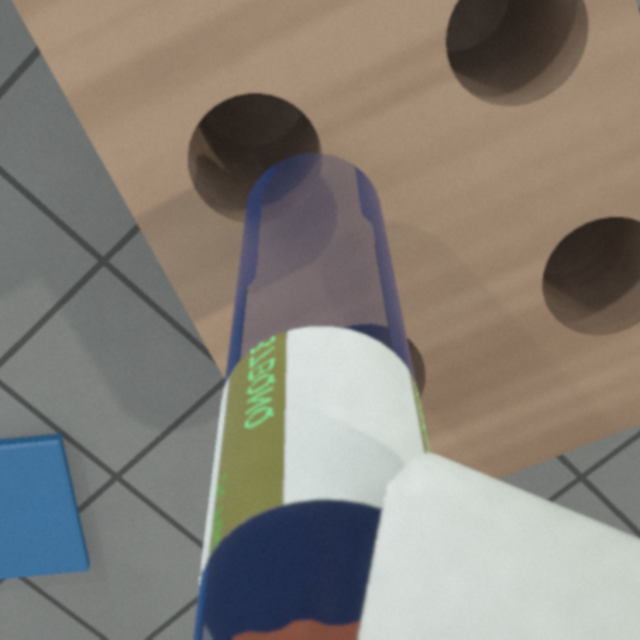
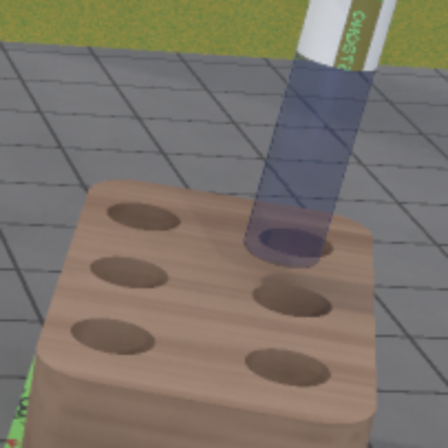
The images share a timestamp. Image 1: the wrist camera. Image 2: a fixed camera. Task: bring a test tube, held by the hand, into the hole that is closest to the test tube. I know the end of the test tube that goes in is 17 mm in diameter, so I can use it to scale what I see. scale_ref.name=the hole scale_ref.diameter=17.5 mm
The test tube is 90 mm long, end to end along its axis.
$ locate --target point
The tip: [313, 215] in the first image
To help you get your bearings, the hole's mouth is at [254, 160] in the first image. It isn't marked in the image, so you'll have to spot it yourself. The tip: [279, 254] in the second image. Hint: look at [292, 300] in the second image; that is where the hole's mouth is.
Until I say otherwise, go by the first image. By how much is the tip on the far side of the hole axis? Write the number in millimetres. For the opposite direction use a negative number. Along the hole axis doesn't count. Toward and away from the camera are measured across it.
6.0
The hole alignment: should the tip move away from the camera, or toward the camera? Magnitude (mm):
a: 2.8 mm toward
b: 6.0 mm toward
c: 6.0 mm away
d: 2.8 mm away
b
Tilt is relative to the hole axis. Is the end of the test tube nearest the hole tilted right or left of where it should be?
right
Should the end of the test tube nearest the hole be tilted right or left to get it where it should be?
left
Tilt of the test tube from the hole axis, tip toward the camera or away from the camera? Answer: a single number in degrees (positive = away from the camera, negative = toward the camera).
-3
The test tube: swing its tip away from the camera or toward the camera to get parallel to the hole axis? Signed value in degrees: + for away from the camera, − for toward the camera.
3
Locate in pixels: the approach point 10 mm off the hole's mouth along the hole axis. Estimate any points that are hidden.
[255, 182]
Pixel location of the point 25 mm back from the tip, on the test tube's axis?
[316, 307]
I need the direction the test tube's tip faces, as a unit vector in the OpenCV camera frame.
[0.05, -0.46, 0.89]
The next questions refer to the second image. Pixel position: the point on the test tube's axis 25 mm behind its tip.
[311, 146]
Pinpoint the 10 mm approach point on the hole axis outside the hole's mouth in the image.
[301, 258]
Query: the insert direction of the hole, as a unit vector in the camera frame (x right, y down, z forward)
[-0.10, 0.87, 0.48]
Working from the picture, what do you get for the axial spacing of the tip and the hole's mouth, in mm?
7.0
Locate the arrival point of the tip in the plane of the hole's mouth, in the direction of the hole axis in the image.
[273, 284]
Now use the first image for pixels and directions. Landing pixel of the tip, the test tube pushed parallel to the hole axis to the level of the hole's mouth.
[309, 197]
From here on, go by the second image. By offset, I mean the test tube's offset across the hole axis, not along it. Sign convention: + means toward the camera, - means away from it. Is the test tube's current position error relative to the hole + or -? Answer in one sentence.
The error is -.
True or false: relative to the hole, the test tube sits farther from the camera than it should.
True
